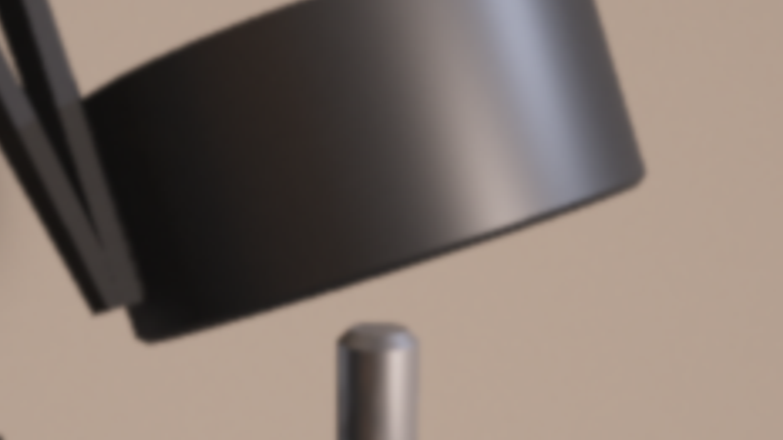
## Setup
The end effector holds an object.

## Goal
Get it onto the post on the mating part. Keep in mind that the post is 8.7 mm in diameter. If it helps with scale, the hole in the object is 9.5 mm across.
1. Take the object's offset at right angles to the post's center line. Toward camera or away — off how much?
10 mm toward the camera.

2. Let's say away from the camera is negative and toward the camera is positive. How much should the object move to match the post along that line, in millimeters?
-10 mm

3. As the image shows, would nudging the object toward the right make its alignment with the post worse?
Yes

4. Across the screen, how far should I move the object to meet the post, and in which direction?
1 mm to the left

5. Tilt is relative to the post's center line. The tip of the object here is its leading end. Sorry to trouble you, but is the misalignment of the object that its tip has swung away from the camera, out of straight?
No

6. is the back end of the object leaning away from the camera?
yes

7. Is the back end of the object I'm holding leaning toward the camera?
No.

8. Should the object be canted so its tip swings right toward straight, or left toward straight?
Left
